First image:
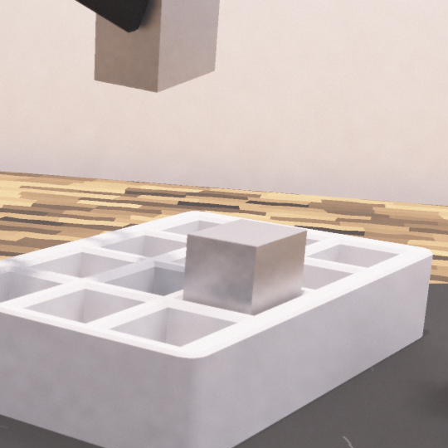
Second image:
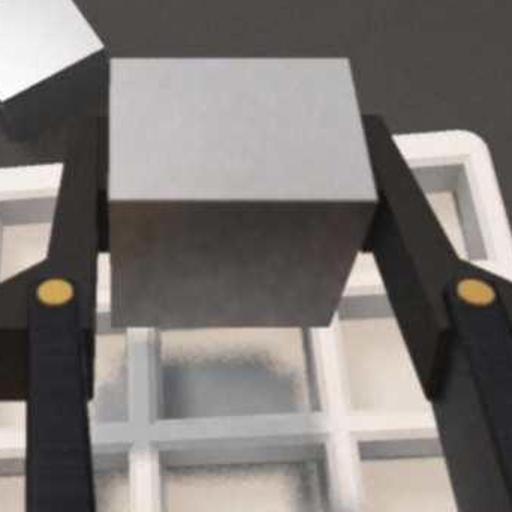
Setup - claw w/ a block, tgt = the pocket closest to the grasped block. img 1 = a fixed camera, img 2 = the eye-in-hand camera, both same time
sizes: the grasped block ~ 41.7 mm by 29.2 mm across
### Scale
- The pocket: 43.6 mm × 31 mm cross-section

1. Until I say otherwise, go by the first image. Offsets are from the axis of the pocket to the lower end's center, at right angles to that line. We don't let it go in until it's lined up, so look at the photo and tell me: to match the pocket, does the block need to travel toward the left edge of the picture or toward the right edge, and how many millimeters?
Toward the right edge, 6.0 mm
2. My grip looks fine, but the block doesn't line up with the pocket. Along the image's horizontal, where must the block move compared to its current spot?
To the right of it.
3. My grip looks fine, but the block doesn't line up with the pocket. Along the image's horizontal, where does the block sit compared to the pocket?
To the left of it.
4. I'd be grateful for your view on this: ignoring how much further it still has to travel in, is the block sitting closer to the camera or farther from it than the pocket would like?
farther
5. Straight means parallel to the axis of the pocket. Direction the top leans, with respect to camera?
Toward the camera.
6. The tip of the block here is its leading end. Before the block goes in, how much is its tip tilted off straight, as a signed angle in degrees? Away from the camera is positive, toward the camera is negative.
+10°
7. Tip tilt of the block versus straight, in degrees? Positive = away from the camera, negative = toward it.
+10°
